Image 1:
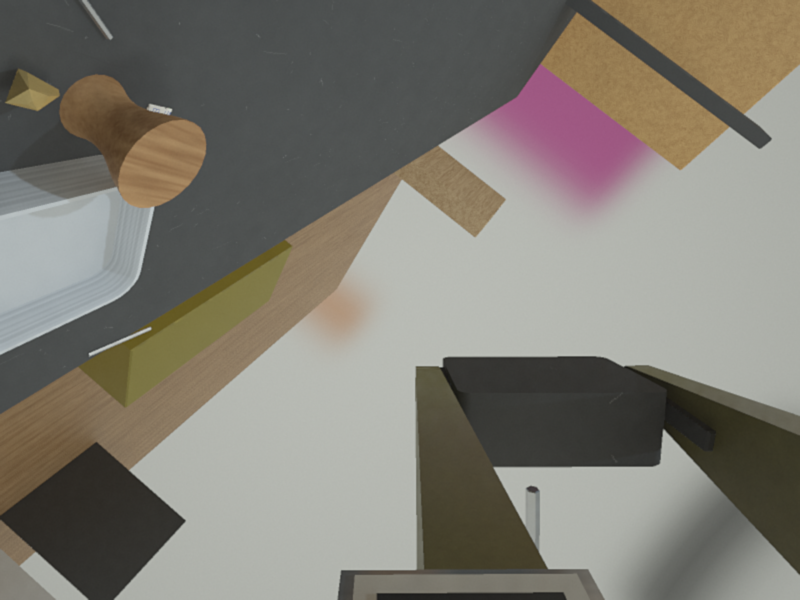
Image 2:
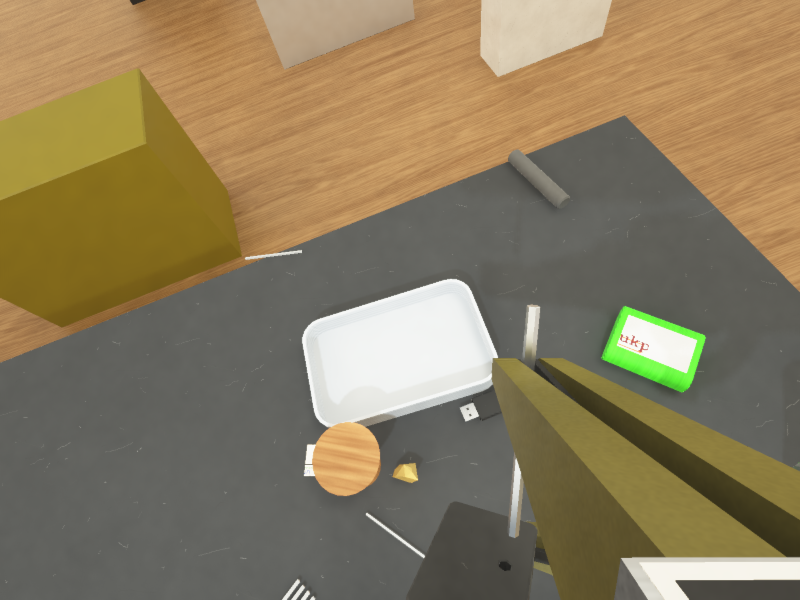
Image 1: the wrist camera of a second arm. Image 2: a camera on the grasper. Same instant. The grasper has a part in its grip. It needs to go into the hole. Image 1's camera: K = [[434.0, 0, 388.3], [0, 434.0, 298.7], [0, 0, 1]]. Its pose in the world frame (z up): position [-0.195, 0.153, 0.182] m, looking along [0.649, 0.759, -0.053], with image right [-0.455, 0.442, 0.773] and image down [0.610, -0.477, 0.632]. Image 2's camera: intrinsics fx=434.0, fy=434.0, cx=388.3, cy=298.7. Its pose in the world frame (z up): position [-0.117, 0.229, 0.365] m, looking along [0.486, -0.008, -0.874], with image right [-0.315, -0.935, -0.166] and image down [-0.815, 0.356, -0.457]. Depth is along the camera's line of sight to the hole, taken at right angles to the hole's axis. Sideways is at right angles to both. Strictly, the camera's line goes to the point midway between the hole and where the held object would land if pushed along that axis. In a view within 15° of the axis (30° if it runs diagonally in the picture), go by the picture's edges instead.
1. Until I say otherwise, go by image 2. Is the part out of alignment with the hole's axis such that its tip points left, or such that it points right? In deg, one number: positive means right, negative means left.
0.4
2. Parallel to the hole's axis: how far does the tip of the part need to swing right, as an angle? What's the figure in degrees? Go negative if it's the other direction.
-0.4
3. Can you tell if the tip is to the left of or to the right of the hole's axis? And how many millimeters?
Right, 1 mm
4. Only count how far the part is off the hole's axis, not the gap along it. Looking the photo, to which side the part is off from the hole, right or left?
Right
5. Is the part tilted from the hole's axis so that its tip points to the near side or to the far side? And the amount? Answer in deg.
Far side, 2.1 degrees
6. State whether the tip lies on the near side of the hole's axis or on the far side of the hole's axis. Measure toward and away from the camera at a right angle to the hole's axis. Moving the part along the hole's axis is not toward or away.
Far side
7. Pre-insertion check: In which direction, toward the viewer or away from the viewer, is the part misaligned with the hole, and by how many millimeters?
Away from the viewer, 3 mm
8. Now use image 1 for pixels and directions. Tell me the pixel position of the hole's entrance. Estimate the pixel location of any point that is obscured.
(545, 452)
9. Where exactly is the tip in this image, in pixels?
(532, 488)
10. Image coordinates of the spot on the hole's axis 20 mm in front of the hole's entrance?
(540, 536)
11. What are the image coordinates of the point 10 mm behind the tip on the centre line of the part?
(532, 530)
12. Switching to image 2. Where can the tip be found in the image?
(512, 534)
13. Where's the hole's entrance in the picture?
(505, 564)
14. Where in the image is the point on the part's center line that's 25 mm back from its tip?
(520, 452)
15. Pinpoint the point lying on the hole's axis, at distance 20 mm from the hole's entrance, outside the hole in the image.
(511, 499)
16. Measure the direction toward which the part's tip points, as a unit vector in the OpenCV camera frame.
[-0.01, 0.97, 0.24]
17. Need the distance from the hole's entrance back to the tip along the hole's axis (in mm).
8 mm
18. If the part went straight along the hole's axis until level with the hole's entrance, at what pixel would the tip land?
(510, 559)
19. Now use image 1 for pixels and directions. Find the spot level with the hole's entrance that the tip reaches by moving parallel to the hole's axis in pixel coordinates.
(534, 454)
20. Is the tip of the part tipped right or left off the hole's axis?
Left
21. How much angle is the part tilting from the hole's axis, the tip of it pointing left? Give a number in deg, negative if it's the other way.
2.0
